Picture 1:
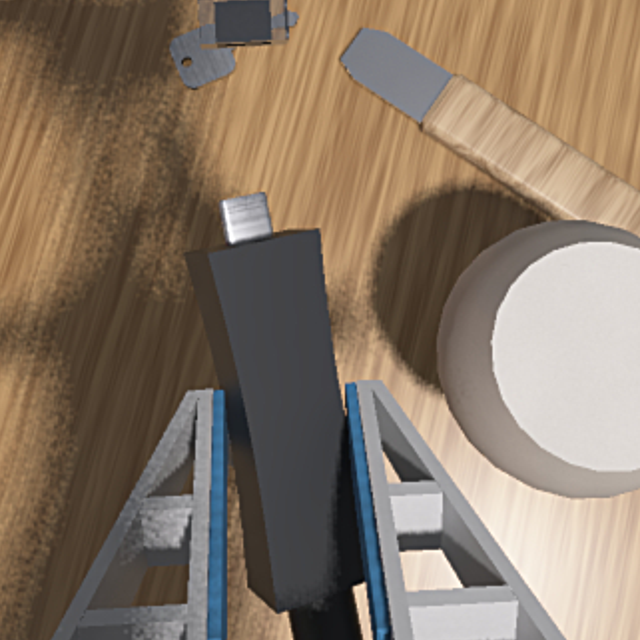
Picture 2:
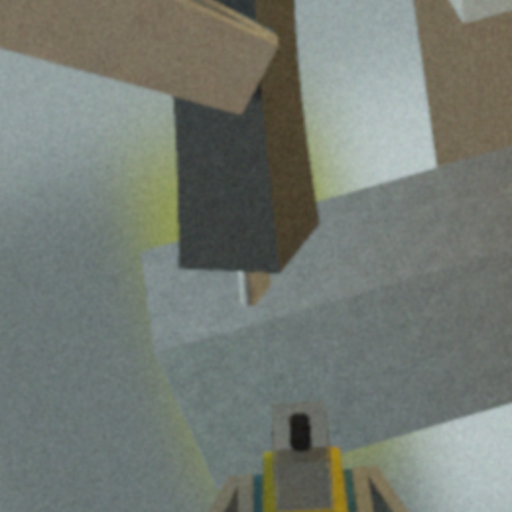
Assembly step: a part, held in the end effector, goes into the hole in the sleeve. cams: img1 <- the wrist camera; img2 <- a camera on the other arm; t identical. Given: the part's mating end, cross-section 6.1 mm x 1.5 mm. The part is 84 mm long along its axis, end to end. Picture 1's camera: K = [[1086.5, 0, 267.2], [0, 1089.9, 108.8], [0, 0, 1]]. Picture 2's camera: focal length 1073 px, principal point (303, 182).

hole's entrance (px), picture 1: (244, 44)
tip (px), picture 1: (241, 196)
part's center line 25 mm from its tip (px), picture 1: (282, 404)
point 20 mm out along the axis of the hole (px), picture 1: (254, 206)
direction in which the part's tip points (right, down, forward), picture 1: [-0.19, -0.98, 0.05]
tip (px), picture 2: (256, 295)
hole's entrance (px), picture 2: (300, 431)
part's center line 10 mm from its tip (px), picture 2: (248, 201)
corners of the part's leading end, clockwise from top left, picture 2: (258, 283), (272, 284), (254, 307), (239, 306)
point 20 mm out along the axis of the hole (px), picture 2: (290, 272)
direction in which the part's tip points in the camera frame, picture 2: [0.06, 0.95, 0.29]
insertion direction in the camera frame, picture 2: [0.05, 0.91, 0.41]
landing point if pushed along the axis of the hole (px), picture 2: (268, 442)
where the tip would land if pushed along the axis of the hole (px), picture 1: (232, 42)

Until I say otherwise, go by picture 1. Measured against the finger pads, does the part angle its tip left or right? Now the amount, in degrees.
left, 8°

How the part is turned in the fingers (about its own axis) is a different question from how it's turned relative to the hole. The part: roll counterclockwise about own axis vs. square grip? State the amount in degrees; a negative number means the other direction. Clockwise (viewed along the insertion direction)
-21

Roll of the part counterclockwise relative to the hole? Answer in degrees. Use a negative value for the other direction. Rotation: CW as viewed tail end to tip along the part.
-18

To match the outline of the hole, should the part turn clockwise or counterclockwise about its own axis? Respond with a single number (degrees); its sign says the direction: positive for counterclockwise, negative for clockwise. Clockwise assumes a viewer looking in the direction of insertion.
18

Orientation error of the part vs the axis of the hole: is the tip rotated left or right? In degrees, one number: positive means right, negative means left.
-8

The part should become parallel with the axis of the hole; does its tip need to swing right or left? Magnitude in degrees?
right, 8°

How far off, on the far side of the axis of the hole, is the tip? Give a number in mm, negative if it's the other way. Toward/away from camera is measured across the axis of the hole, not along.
-3.6

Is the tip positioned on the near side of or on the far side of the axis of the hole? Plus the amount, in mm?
near side, 3.6 mm

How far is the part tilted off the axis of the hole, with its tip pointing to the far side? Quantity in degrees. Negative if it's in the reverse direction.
0

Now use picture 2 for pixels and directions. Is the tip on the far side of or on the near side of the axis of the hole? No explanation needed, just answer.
near side
